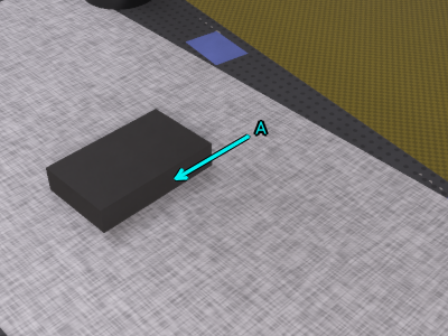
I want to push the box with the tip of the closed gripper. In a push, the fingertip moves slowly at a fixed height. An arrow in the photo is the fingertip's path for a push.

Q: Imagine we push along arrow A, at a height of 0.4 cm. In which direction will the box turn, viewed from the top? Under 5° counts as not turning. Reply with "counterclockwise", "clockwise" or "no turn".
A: clockwise
